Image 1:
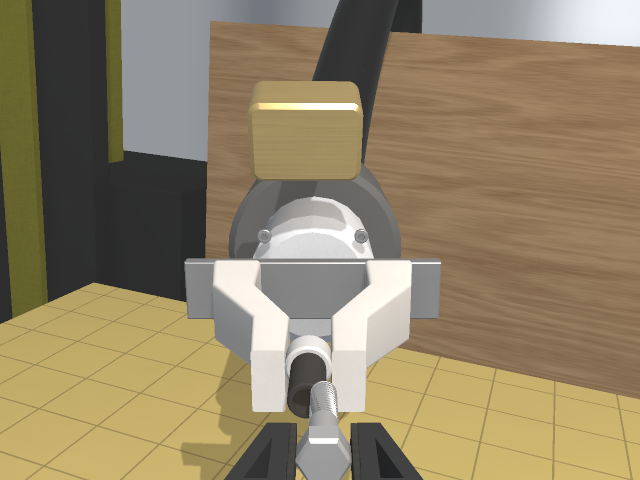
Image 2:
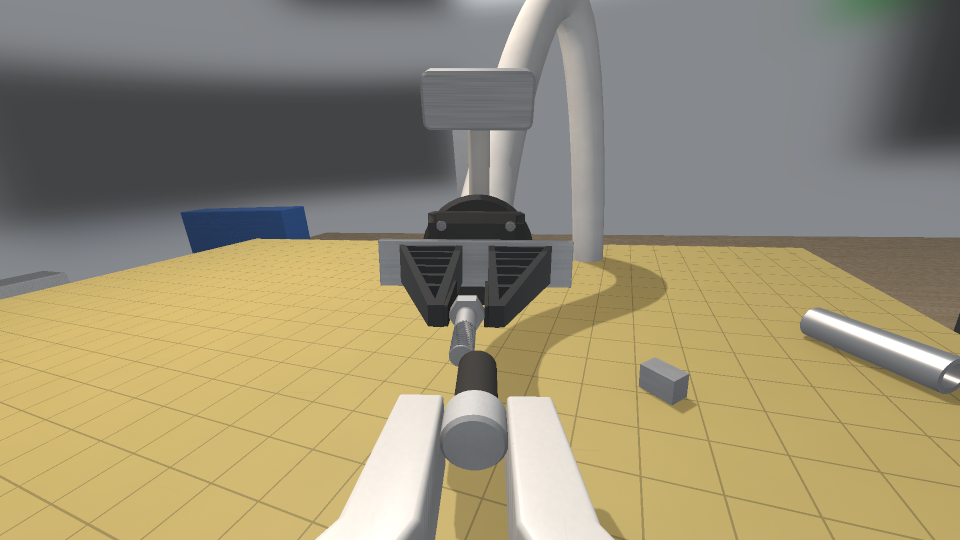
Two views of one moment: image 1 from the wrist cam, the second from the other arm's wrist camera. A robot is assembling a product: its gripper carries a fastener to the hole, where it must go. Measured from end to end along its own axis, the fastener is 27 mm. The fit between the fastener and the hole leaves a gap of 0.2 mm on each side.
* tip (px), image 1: (323, 392)
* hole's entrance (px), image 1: (306, 401)
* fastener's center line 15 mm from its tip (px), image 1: (323, 429)
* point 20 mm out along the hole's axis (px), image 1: (303, 453)
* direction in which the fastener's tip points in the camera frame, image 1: [0.00, -0.26, 0.96]
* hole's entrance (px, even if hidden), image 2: (477, 366)
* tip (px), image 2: (461, 356)
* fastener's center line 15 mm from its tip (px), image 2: (465, 326)
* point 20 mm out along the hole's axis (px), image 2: (479, 326)
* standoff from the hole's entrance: 0.0 cm
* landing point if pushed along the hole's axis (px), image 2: (461, 357)
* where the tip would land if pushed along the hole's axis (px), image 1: (323, 392)

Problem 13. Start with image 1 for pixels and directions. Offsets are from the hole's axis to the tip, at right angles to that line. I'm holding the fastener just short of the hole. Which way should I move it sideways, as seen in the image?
Left.

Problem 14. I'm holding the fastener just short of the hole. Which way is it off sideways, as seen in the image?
Right.

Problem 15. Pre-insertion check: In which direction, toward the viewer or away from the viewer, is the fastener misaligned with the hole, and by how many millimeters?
Toward the viewer, 2 mm

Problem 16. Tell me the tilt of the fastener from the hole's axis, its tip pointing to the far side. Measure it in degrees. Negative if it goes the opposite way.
0.0
